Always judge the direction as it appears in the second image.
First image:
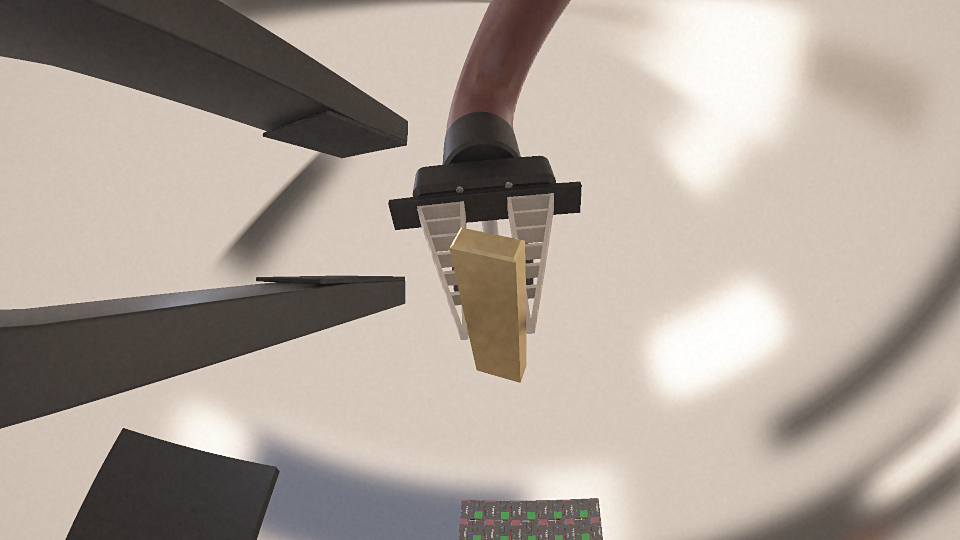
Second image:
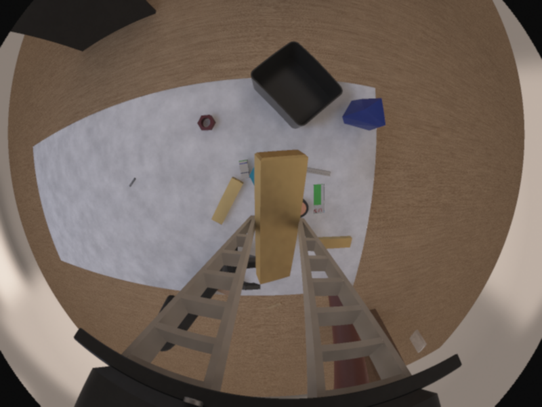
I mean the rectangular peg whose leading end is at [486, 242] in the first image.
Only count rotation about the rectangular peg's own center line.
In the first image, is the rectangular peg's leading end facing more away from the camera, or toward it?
toward
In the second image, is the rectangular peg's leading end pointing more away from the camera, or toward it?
away
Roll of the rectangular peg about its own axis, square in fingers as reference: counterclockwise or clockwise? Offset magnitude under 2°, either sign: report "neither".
counterclockwise
